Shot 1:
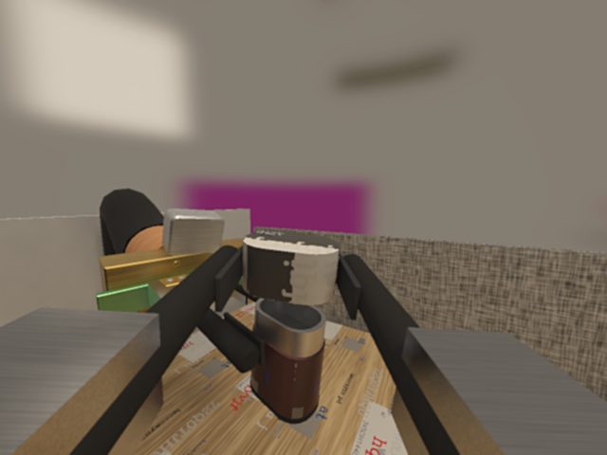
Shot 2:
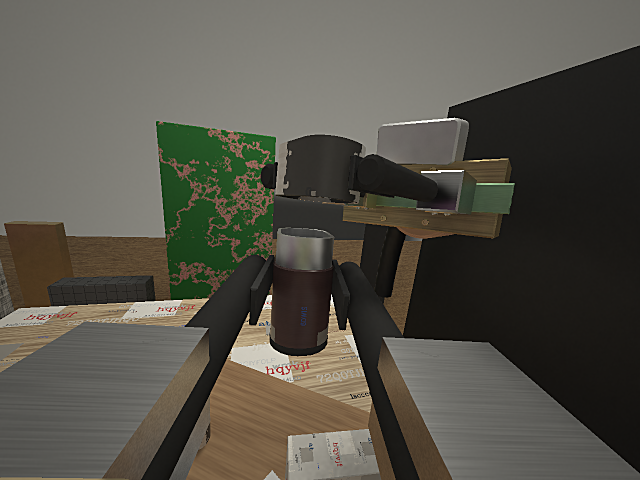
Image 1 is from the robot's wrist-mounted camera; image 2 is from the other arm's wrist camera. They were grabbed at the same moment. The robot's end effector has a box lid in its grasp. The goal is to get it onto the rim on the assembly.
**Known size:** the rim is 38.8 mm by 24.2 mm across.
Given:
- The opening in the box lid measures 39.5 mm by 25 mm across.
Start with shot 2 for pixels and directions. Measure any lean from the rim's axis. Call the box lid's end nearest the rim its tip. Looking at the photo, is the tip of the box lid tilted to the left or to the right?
To the left.
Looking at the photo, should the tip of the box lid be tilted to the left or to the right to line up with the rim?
To the right.
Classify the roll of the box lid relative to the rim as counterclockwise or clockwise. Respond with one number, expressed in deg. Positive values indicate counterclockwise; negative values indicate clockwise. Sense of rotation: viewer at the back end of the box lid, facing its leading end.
30
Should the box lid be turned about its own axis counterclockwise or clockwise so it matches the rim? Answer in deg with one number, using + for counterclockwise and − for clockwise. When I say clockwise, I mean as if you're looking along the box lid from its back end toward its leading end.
-30
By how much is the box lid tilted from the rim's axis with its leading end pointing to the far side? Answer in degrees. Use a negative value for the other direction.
-1
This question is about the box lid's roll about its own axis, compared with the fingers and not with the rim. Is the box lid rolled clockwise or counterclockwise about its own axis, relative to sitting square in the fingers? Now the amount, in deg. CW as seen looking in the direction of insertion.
Clockwise, 11°
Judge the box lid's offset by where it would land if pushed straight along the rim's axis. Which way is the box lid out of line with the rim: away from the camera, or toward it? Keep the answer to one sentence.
It is out of line away from the camera.
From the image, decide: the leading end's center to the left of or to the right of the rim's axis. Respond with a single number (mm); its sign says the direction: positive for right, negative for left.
3.6
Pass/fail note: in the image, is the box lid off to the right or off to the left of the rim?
Off to the right
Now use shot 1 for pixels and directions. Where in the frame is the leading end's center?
(289, 286)
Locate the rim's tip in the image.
(289, 310)
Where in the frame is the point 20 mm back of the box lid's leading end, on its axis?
(291, 246)
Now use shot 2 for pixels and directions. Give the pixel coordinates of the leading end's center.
(314, 199)
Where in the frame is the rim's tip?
(304, 232)
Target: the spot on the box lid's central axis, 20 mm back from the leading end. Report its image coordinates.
(319, 154)
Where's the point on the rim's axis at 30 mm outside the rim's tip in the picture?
(309, 164)
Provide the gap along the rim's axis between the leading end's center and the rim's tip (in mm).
15.2 mm
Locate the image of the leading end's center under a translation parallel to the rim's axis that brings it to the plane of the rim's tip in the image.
(312, 232)
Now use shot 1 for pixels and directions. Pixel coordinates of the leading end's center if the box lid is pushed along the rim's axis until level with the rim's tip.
(286, 314)
